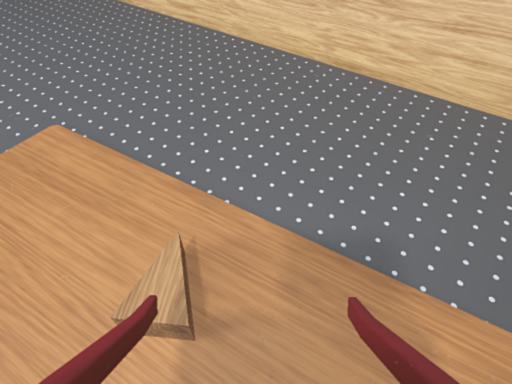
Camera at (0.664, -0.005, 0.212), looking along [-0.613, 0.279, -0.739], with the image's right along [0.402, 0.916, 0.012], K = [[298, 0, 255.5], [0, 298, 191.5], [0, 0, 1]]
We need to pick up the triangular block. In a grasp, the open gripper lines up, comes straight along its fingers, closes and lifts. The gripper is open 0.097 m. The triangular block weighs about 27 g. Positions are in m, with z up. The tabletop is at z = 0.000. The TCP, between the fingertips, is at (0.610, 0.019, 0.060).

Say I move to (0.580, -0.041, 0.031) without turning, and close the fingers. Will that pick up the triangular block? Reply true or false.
false

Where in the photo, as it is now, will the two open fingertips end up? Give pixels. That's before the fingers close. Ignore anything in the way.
(55, 318) and (220, 319)

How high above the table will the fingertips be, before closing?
0.031 m

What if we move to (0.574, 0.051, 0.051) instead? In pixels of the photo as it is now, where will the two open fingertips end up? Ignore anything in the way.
(199, 238) and (351, 240)

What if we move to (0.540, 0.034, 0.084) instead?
(149, 175) and (309, 177)

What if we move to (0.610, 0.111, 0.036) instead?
(307, 264) and (454, 266)

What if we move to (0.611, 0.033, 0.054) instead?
(186, 301) and (367, 302)
